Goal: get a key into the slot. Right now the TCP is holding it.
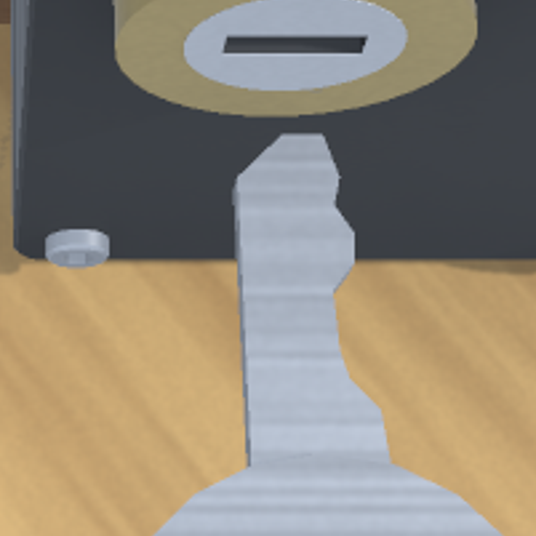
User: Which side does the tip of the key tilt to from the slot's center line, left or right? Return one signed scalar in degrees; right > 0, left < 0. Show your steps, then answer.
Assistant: Tip at (300, 140)
20 mm back along its center line: (318, 437)
If it were straight, that would be at (318, 437)
The difference has a component of 0.1 px left
At about 16.3 px/mm, that's 0.1 / 16.3 = 0.0 mm
Its rear end leans asin(0.0 / 20) = 0° that way
So: 0
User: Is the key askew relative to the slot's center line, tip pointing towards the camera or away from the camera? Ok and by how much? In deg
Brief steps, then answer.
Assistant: Tip at (300, 140)
20 mm back along its center line: (318, 437)
If it were straight, that would be at (318, 437)
The difference has a component of 0.0 px towards the camera
At about 4.23 px/mm, that's 0.0 / 4.23 = 0.0 mm
Its rear end leans asin(0.0 / 20) = 0° that way
So: 0 degrees
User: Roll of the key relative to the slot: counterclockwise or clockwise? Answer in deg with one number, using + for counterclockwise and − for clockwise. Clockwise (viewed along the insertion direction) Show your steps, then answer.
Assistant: Across its tip, its midline runs from (280, 140) to (320, 140)
Matched to the slot, that would run from (280, 140) to (320, 140)
So it's rolled about 0°
So: 0
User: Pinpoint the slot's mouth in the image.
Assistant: (294, 44)
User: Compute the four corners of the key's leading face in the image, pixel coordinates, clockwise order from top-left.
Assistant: (282, 134), (322, 134), (317, 147), (277, 147)
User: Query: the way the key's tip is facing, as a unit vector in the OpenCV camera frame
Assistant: [0.00, -0.93, 0.37]
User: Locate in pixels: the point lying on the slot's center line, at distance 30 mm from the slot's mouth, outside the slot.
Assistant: (321, 486)
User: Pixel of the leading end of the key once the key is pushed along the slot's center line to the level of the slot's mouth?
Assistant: (294, 45)
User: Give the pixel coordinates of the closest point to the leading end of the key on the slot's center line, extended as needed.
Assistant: (300, 140)
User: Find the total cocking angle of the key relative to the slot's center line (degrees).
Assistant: 0
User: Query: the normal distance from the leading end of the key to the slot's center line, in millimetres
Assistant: 0.1
